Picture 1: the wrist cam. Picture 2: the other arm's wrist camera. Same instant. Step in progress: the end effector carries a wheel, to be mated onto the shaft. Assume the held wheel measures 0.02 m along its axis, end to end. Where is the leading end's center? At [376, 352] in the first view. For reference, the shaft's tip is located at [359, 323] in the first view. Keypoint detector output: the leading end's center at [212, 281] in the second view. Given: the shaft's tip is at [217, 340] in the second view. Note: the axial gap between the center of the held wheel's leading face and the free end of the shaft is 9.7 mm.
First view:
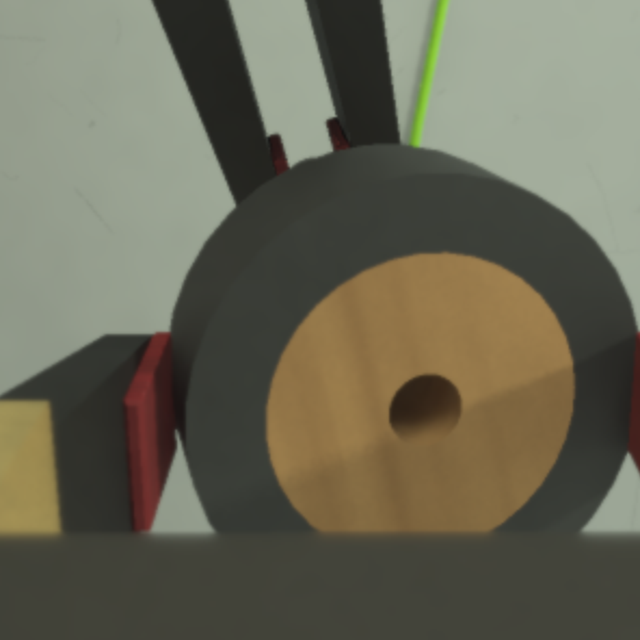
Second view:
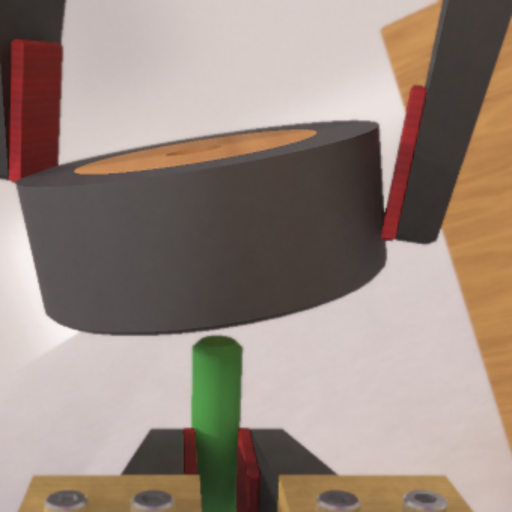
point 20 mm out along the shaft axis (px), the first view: [378, 378]
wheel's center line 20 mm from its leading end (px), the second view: [194, 151]
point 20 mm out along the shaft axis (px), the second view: [219, 216]
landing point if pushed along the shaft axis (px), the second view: [211, 339]
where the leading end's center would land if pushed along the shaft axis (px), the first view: [367, 327]
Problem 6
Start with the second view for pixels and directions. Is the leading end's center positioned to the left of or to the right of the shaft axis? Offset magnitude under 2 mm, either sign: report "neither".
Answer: neither
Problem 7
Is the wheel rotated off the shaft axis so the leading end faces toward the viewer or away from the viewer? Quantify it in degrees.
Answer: toward, 1°
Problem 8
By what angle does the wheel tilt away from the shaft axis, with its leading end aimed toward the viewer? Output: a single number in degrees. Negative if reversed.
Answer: 1
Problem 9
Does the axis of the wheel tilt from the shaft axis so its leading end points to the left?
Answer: no
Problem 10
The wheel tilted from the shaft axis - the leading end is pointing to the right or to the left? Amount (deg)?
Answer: right, 9°
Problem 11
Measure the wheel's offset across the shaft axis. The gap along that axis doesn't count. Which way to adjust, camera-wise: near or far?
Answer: Near.
